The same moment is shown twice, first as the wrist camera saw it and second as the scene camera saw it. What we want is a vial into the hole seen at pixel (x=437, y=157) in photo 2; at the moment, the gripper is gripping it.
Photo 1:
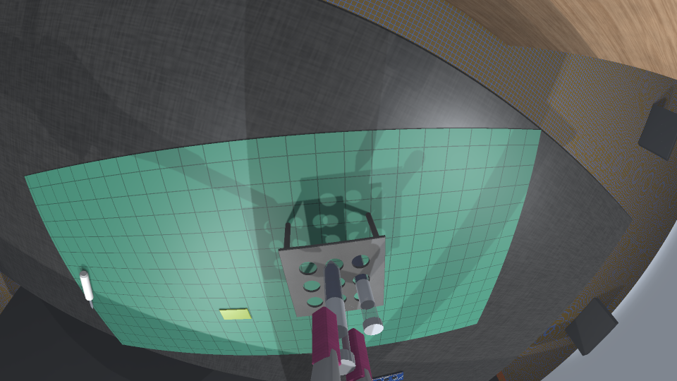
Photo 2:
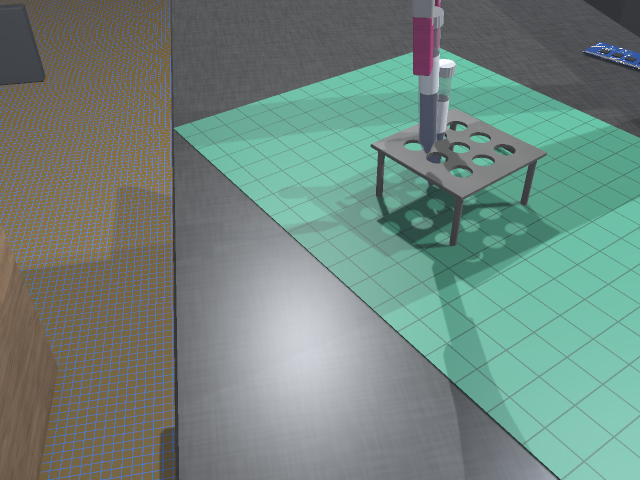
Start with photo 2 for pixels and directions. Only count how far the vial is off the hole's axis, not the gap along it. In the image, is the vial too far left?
Yes
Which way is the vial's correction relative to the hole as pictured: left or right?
Right
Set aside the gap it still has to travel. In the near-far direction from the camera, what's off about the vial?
It's too near the camera.
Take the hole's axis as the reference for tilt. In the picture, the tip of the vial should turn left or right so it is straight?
left
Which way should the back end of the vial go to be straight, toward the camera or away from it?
Away from the camera, by 7°.
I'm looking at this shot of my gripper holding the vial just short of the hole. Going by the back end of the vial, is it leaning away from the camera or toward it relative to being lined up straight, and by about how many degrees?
Toward the camera, 7°
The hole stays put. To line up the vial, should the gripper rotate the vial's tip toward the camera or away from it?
Rotate the tip 7° toward the camera.
